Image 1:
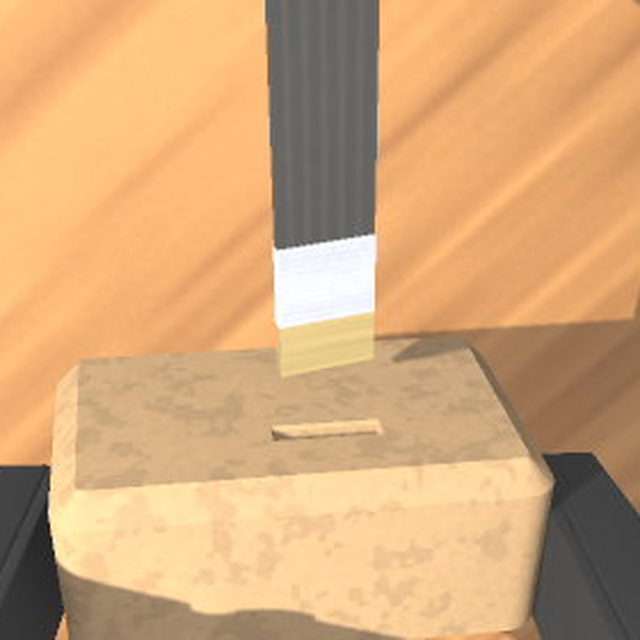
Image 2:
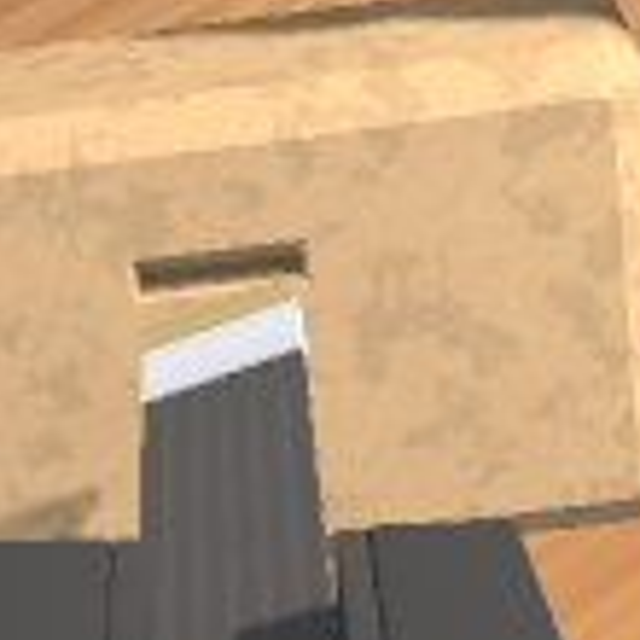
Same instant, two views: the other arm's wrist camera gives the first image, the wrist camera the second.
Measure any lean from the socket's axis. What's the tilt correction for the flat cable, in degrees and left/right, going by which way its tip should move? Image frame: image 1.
2° left
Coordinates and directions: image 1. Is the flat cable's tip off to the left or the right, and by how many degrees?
The right, 2°
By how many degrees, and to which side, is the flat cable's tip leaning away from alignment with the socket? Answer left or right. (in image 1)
2 degrees, right
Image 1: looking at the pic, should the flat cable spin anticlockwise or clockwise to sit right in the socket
clockwise
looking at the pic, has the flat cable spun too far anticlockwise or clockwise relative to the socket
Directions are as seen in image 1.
anticlockwise
